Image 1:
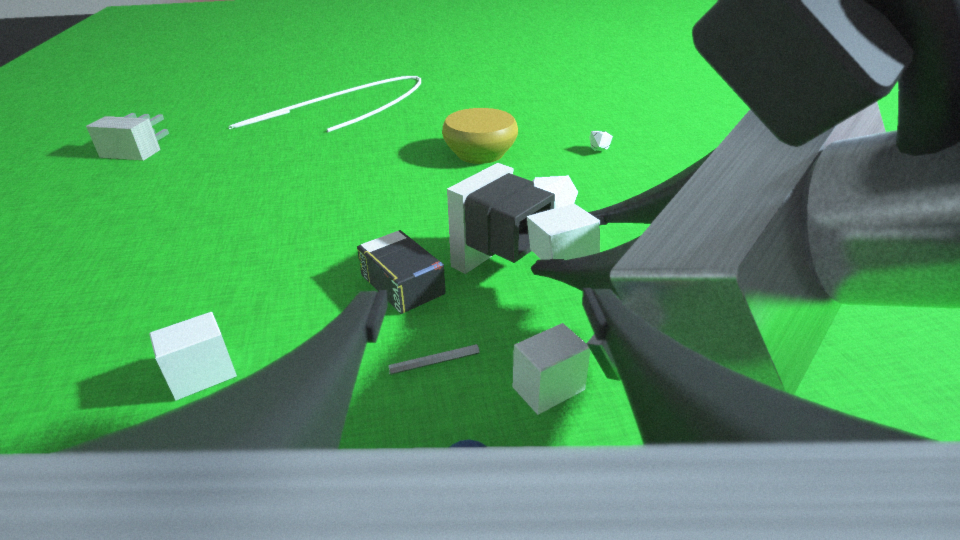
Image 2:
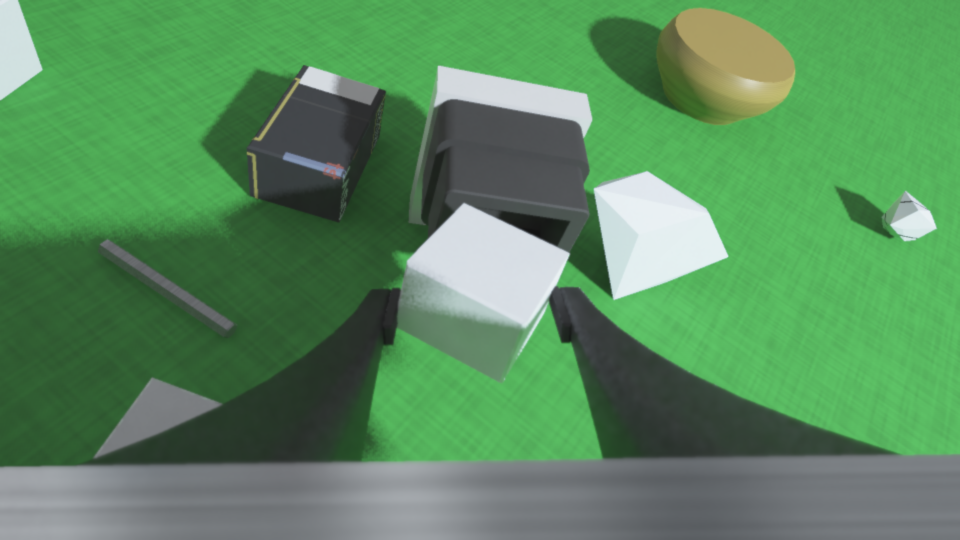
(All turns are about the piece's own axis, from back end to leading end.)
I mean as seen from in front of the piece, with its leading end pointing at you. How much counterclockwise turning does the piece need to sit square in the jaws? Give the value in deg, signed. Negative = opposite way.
-14

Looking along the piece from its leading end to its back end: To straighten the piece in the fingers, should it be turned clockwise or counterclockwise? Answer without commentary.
Clockwise

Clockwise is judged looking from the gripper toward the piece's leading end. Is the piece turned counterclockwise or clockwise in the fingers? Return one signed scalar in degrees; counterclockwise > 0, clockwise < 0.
-14

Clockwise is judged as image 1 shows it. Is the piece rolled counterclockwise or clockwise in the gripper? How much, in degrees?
14° clockwise
